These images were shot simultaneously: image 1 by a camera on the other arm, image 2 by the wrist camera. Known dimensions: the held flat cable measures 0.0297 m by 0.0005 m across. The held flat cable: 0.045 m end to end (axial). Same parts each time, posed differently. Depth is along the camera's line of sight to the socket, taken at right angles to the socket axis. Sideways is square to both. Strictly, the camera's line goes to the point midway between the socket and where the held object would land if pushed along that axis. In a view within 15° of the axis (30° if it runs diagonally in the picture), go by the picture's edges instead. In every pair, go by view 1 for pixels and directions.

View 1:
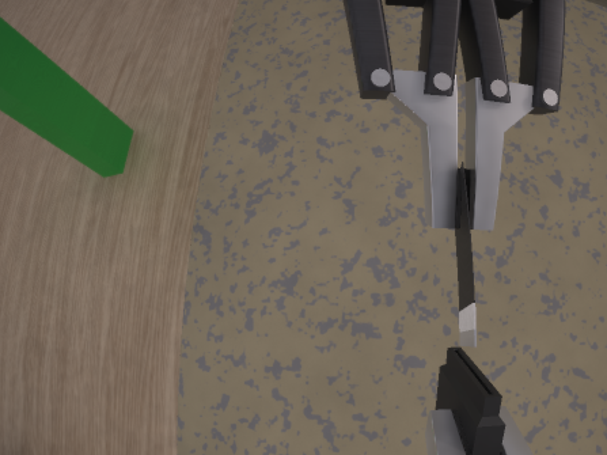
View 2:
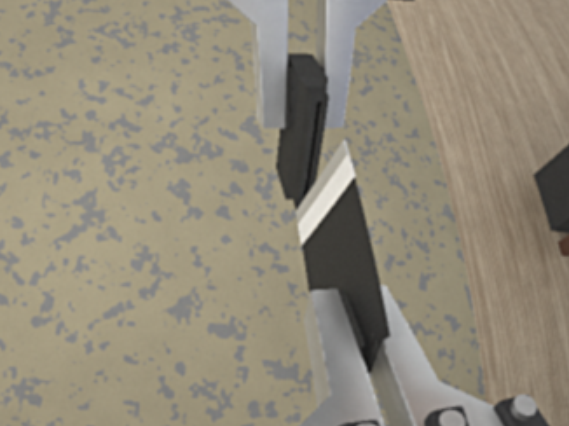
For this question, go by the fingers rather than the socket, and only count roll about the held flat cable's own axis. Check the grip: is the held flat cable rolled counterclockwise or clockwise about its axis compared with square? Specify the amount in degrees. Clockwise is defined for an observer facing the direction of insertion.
Clockwise, 11°

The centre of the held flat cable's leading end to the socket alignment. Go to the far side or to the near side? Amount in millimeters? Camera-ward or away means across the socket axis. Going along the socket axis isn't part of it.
Near side, 2 mm

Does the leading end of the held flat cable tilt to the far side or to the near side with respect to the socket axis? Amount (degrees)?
Near side, 18°

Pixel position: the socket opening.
(471, 368)

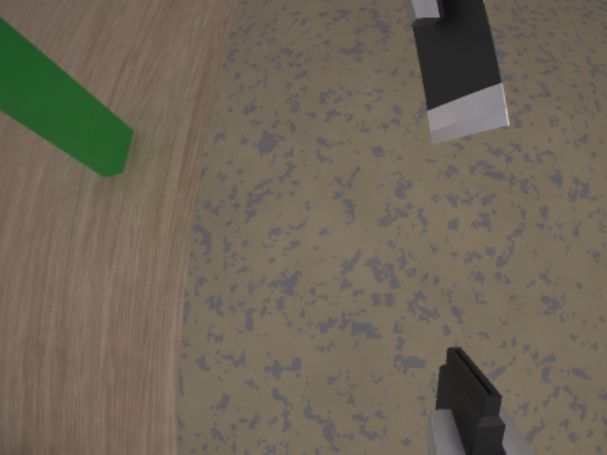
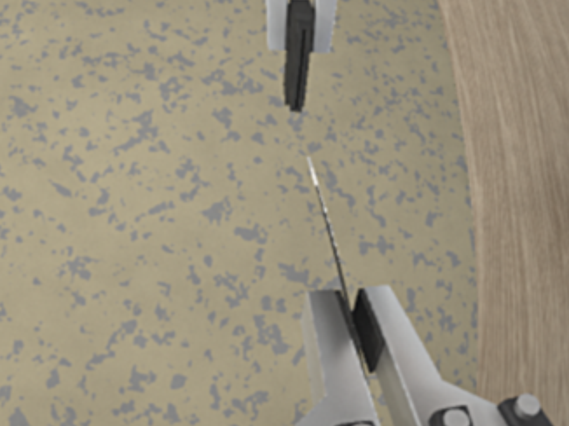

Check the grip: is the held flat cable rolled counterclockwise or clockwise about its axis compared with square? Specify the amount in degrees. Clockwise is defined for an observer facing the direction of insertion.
Counterclockwise, 22°

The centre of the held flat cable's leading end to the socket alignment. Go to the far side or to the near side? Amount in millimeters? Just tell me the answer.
Near side, 4 mm

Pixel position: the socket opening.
(471, 368)

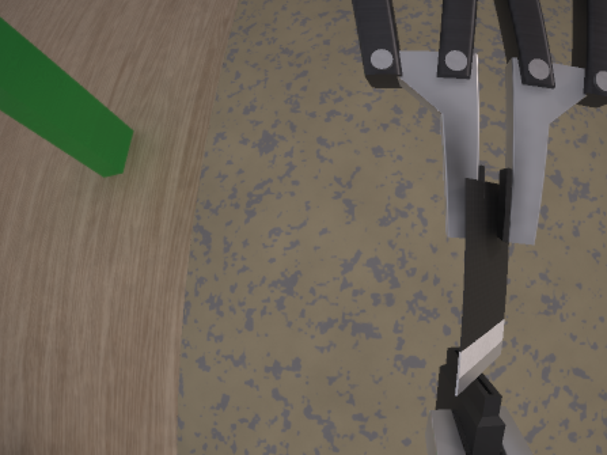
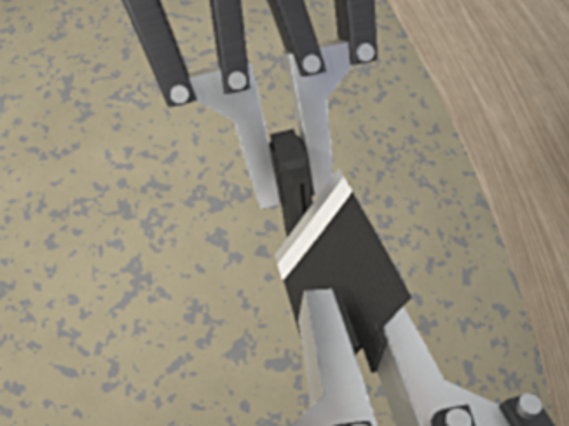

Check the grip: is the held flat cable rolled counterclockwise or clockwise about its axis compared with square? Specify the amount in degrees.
Clockwise, 28°

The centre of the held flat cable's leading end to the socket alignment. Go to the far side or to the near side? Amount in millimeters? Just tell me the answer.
Far side, 6 mm

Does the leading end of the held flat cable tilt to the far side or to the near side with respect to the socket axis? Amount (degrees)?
Far side, 1°

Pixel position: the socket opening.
(471, 368)

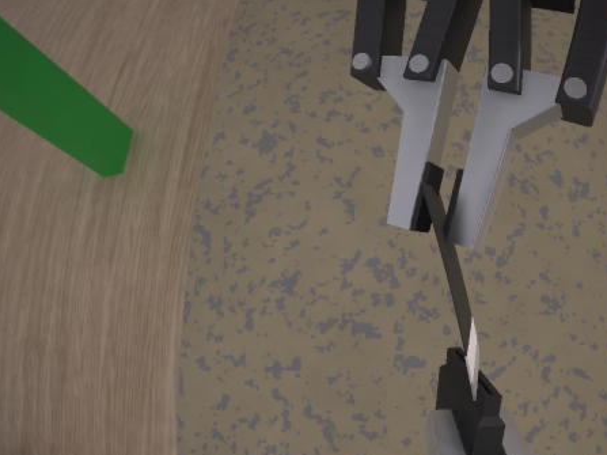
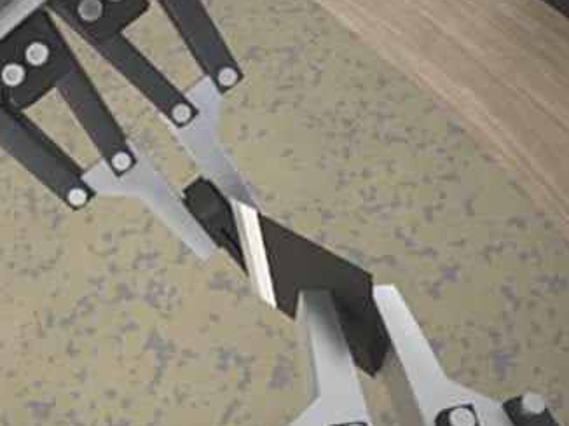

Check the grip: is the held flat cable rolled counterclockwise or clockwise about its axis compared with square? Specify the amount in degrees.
Counterclockwise, 16°

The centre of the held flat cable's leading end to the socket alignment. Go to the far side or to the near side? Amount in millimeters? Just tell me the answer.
Far side, 8 mm

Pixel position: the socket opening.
(471, 368)
